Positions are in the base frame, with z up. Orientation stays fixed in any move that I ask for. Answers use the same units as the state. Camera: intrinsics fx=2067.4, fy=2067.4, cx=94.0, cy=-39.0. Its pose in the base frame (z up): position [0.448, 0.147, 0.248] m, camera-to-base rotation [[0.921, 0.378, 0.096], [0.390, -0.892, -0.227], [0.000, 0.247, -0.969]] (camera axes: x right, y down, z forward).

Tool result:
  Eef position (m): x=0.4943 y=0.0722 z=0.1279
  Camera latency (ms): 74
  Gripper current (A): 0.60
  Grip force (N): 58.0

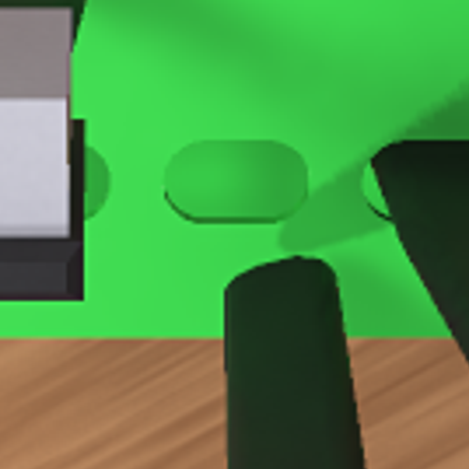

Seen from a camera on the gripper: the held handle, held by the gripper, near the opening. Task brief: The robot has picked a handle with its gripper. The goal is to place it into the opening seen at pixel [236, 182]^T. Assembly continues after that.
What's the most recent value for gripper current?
0.60 A

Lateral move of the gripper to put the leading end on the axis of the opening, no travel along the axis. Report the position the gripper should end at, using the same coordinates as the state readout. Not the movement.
x=0.4869 y=0.0786 z=0.1279
